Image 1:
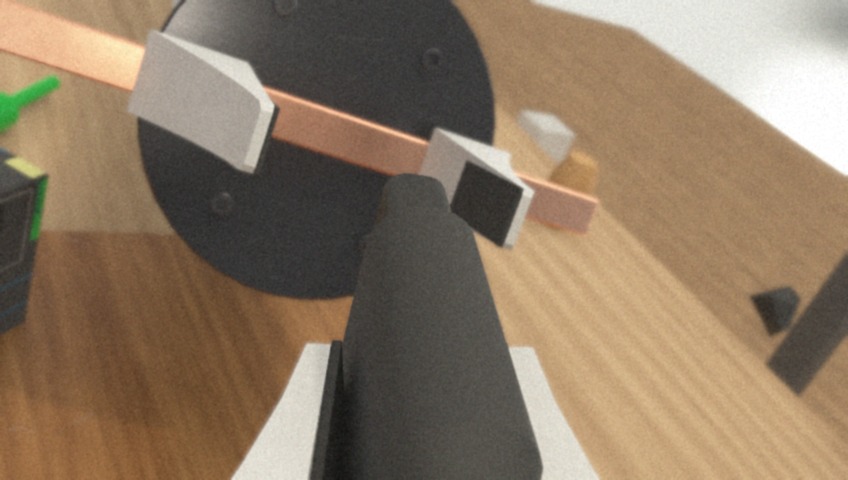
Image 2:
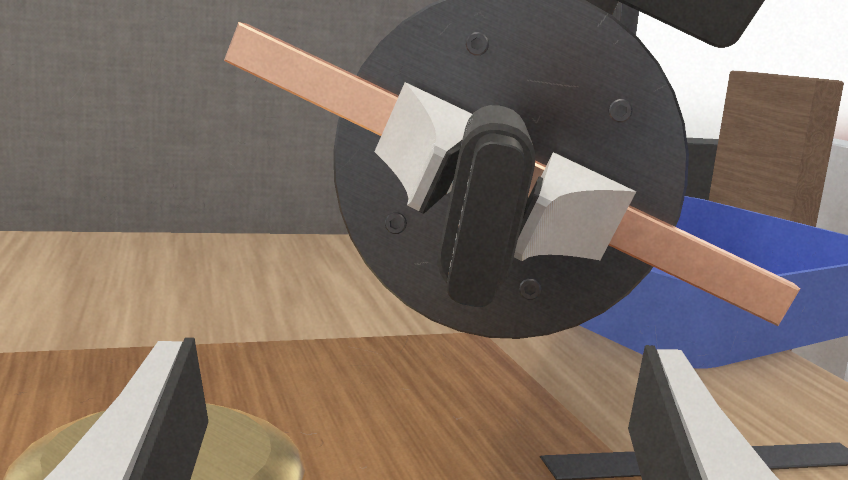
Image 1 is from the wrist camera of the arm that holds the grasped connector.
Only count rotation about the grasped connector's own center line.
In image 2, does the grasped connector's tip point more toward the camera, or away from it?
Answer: toward
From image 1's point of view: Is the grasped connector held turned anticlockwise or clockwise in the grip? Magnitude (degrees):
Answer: 13 deg clockwise
